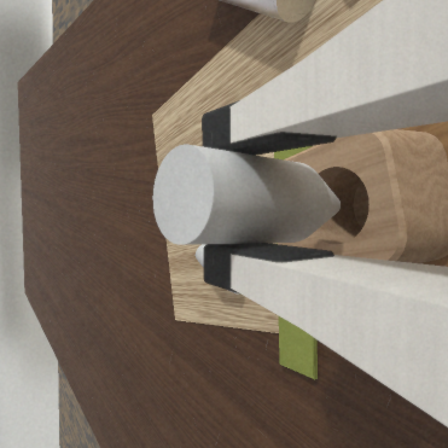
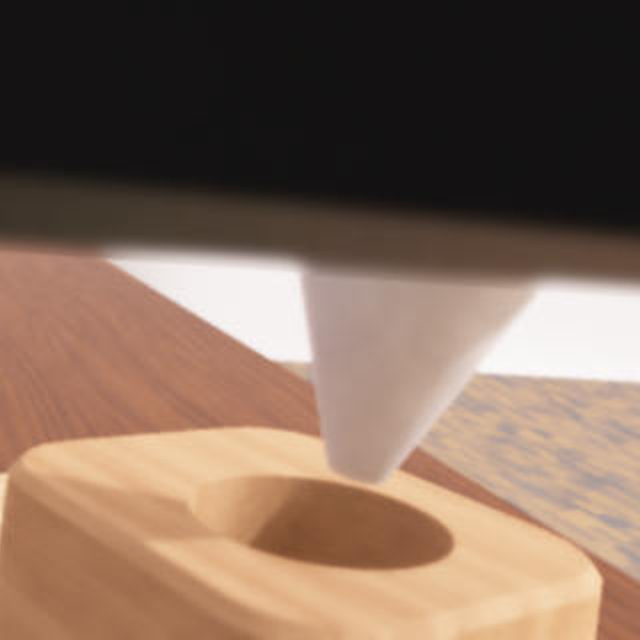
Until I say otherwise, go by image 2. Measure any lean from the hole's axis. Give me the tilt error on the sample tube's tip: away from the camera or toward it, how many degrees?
Away from the camera, 4°
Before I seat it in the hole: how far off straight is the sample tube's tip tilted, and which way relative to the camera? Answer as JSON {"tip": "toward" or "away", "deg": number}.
{"tip": "away", "deg": 4}
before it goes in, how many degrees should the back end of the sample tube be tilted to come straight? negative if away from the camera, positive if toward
-4°
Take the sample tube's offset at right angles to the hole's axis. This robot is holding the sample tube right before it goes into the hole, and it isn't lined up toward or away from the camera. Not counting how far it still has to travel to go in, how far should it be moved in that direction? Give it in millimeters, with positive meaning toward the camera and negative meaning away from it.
-3.1 mm
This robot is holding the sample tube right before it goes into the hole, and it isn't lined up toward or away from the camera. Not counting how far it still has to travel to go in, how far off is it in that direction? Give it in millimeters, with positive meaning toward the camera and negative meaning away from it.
+3.1 mm
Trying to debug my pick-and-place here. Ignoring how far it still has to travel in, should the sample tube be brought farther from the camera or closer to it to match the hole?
Farther
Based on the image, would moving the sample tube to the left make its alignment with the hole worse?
No
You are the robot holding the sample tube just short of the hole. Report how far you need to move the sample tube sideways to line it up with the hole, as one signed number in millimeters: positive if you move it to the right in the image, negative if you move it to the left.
-2.4 mm
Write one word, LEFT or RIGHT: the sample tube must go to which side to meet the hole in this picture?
LEFT
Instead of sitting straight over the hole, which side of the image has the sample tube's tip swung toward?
Left
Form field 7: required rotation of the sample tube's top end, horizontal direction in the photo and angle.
Left, 7°
